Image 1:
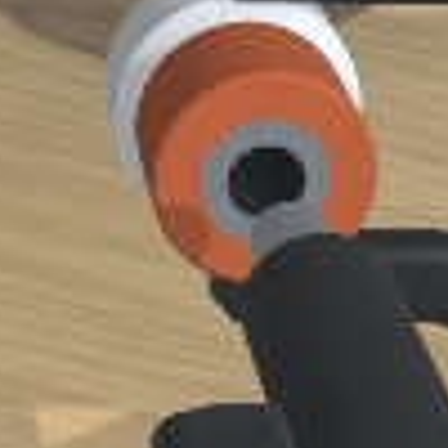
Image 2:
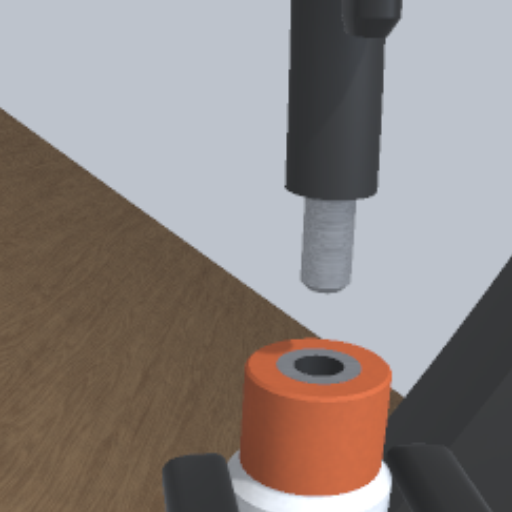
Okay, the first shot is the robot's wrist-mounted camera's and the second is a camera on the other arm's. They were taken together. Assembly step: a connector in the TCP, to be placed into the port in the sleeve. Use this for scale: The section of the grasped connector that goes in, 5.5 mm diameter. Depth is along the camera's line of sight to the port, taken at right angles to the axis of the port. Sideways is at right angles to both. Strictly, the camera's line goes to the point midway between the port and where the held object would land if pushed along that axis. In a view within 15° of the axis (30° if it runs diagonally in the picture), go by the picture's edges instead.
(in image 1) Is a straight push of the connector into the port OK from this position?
Yes. It's lined up and straight, so push it straight in.
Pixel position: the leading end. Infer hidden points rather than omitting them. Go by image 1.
(288, 233)
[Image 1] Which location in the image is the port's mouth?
(266, 181)
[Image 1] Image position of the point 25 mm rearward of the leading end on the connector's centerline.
(360, 408)
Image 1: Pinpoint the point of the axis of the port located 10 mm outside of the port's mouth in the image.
(289, 237)
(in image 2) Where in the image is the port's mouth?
(318, 365)
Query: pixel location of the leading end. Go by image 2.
(324, 287)
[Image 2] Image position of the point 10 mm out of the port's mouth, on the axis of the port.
(325, 281)
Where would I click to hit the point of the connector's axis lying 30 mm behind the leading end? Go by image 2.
(338, 6)
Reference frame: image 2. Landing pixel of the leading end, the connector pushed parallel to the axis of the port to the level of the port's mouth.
(318, 365)
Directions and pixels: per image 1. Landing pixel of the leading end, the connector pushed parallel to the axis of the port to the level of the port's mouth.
(266, 181)
